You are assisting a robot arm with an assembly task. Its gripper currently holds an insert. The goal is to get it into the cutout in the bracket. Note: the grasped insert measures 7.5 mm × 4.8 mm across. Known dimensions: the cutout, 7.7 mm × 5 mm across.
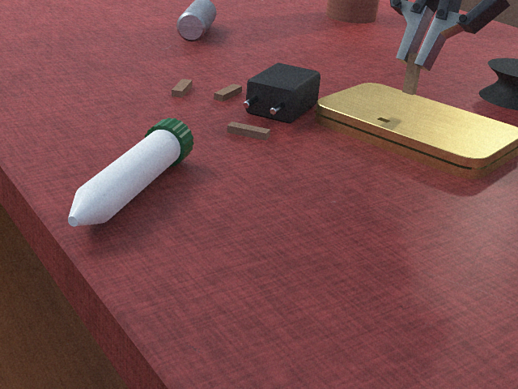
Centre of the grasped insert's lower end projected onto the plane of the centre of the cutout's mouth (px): (406, 110)
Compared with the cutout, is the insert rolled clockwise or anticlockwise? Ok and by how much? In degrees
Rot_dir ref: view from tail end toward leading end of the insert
Can't tell exactly from this view: somewhere between 10° clockwise and 30° anticlockwise. I'd look again from closer, or from another side.
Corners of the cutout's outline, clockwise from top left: (376, 119), (380, 117), (391, 120), (386, 122)
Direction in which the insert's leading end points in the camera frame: [-0.08, 0.88, 0.46]
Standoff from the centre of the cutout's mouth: 12.0 mm
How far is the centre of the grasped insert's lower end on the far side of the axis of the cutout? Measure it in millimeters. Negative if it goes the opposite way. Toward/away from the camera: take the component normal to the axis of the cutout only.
24.5
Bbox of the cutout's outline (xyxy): [376, 117, 391, 122]
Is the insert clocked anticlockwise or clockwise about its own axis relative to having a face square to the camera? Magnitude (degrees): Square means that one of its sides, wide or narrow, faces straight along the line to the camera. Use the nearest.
Can't tell exactly from this view: somewhere between 36° clockwise and 4° anticlockwise. I'd look again from closer, or from another side.
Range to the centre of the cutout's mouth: 46.2 cm
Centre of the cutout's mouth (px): (383, 120)
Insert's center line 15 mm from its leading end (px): (413, 70)
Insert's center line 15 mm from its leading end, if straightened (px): (413, 70)
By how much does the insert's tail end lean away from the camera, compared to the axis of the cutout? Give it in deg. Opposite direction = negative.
0
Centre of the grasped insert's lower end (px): (409, 92)
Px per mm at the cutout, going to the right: 1.6
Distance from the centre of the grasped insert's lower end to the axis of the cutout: 27.7 mm
